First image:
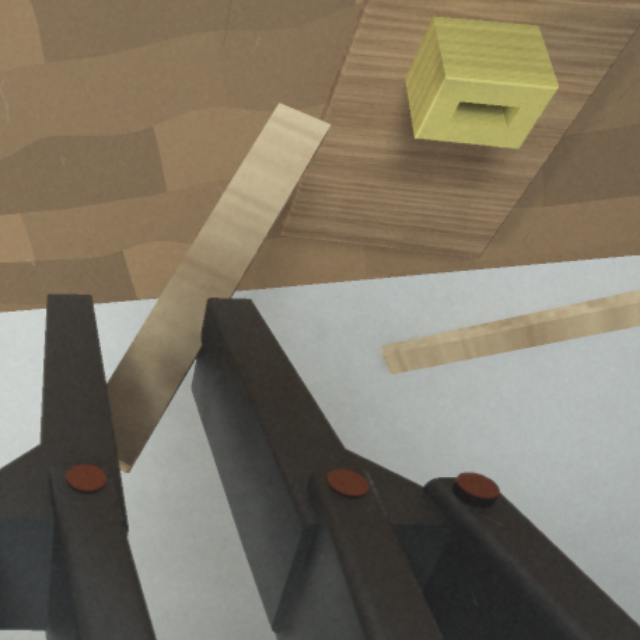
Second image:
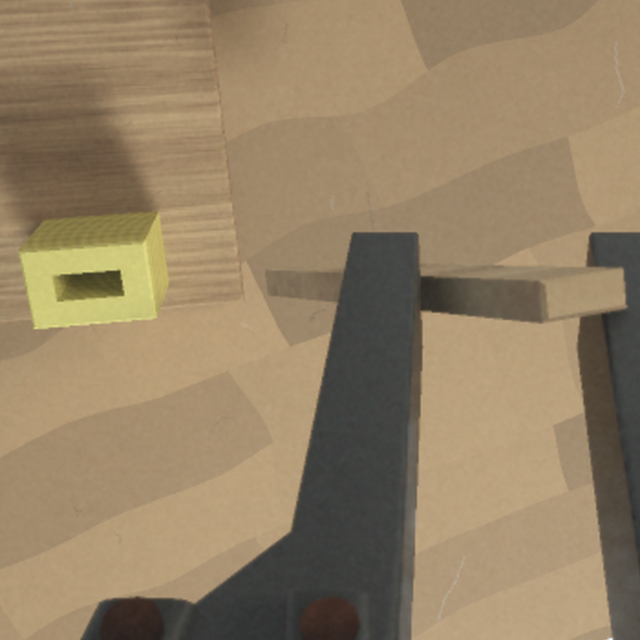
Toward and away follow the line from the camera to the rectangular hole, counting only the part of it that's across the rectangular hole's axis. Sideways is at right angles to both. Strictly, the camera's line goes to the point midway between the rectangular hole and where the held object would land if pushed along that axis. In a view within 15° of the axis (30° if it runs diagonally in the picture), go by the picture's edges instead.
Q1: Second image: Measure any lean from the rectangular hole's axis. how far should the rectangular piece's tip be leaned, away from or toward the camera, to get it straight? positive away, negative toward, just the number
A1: -22°
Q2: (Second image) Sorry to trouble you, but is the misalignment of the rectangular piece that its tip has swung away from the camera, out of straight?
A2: Yes
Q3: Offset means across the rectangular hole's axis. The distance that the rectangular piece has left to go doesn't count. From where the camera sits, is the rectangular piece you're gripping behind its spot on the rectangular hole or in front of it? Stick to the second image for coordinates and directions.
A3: In front
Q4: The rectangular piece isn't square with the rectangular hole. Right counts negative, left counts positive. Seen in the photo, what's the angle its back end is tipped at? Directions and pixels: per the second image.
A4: -16°
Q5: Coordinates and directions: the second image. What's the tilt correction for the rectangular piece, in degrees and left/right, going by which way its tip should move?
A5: 16° right
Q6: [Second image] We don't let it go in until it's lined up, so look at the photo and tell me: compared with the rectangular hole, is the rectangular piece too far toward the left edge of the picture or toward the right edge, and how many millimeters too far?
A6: Toward the right edge, 33 mm
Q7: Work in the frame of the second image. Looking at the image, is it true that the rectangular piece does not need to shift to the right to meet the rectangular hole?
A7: Yes
